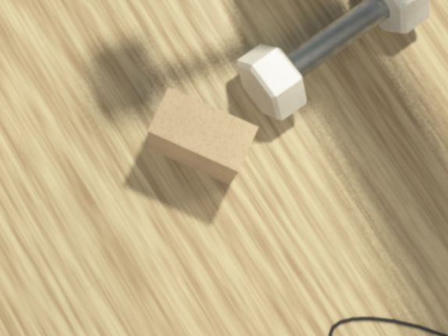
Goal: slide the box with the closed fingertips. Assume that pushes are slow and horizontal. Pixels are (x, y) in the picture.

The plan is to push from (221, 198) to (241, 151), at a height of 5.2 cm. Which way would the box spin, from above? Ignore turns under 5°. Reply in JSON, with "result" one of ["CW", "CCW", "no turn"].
{"result": "CCW"}
